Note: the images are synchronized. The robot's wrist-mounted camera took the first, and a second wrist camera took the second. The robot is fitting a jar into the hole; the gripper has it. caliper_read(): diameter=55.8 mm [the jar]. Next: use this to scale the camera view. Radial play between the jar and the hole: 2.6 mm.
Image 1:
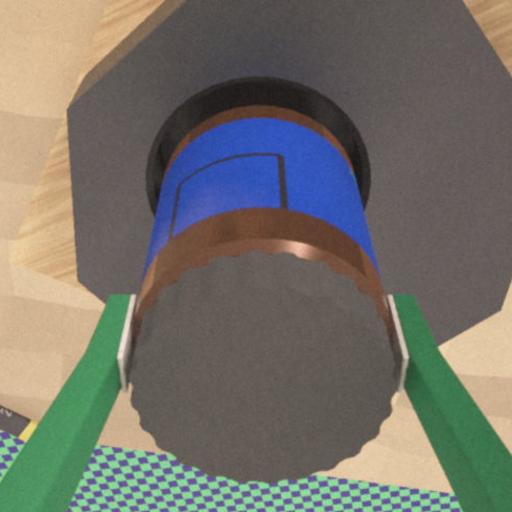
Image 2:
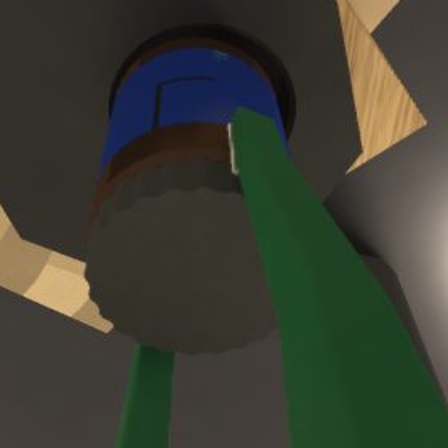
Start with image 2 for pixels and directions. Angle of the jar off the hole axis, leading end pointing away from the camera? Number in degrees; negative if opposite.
0.0
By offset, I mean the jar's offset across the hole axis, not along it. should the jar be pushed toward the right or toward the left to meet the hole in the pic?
toward the right
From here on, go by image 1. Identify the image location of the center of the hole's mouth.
[258, 187]
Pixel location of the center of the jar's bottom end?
[259, 195]
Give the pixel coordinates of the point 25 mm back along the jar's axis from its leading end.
[260, 239]
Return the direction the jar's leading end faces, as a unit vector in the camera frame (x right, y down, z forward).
[0.00, -0.59, 0.81]
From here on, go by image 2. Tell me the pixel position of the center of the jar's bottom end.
[195, 113]
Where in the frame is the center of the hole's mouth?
[202, 115]
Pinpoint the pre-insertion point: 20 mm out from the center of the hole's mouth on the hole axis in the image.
[203, 144]
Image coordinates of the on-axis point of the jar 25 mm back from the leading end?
[195, 150]
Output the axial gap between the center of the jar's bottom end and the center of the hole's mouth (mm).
0.2
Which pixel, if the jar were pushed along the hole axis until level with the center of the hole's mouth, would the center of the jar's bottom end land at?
[195, 113]
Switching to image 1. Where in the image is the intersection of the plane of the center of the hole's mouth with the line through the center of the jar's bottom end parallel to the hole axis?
[259, 194]
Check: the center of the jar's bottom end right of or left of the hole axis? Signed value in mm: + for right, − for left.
0.3
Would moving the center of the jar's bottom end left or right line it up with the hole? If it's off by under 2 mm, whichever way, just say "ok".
ok
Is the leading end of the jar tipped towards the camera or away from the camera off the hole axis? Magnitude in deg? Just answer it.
0.0°
